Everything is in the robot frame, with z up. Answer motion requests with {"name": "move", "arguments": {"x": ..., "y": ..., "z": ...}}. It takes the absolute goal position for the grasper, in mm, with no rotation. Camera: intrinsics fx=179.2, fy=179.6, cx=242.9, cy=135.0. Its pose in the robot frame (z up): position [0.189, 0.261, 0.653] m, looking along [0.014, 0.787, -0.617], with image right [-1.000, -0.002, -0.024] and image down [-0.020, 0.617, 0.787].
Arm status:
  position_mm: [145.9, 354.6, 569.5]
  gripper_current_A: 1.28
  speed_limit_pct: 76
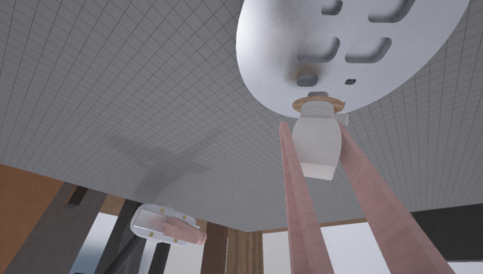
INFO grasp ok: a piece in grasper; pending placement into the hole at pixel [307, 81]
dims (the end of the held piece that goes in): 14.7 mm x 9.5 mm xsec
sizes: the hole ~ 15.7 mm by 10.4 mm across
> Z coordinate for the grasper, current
569.5

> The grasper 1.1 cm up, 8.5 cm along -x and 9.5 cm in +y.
{"name": "move", "arguments": {"x": 60.9, "y": 449.6, "z": 580.5}}

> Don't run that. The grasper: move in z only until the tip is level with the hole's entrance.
{"name": "move", "arguments": {"x": 145.9, "y": 354.6, "z": 559.6}}

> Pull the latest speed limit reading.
76%
